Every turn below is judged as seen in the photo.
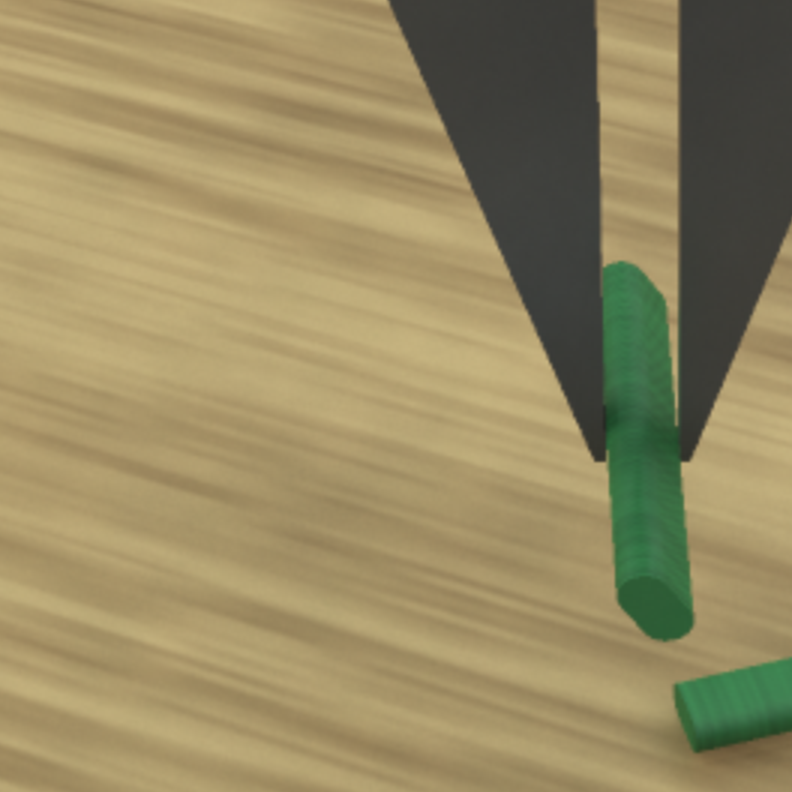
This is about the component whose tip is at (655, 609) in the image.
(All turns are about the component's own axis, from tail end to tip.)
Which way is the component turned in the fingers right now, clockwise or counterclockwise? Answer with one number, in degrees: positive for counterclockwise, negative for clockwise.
32.0
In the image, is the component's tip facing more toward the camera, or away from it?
toward
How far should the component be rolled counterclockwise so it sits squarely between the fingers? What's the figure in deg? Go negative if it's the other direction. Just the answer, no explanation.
-32.0
